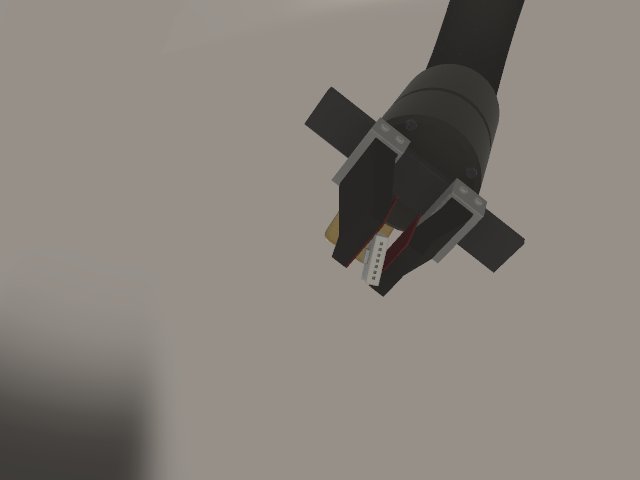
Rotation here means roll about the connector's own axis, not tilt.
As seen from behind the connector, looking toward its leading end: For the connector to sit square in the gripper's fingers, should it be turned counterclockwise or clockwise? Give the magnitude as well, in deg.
Counterclockwise, 25°
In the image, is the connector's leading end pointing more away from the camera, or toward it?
Toward
